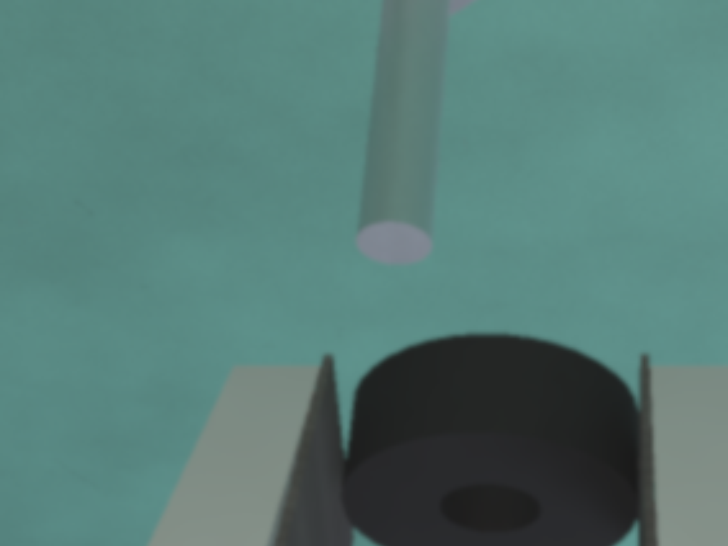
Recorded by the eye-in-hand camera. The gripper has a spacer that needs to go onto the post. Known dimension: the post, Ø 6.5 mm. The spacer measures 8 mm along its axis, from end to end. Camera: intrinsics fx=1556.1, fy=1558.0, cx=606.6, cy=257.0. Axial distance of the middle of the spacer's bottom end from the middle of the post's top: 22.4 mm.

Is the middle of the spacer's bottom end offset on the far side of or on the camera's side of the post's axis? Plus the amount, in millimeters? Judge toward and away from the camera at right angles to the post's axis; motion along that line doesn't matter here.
Camera's side, 12.6 mm

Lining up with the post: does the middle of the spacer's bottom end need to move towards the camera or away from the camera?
Away

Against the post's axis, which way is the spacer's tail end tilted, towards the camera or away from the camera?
Towards

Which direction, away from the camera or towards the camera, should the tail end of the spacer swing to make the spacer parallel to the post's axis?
Away

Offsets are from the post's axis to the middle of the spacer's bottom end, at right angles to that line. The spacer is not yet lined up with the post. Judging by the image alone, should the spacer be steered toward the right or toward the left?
Toward the left

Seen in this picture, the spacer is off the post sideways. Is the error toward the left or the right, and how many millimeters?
Toward the right, 8.8 mm

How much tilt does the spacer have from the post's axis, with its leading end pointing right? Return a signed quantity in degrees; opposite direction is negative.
0.9

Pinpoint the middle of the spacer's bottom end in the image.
(496, 410)

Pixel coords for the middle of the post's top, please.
(394, 243)

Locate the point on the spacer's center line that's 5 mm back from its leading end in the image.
(492, 472)

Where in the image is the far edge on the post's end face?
(393, 264)

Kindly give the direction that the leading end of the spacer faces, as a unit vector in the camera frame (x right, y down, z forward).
[0.01, -0.80, 0.60]

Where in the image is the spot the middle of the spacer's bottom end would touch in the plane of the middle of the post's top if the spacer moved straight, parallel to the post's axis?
(507, 162)

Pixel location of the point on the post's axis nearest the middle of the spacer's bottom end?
(372, 480)
